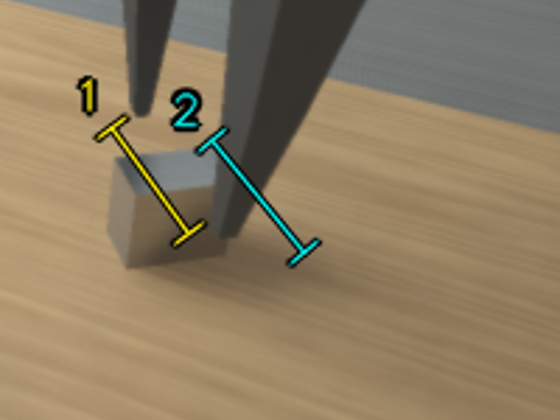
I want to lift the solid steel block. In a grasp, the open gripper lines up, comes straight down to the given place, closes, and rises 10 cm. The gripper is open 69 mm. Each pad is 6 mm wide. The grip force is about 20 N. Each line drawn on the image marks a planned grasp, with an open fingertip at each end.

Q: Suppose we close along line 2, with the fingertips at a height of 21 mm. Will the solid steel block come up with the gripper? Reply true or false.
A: false
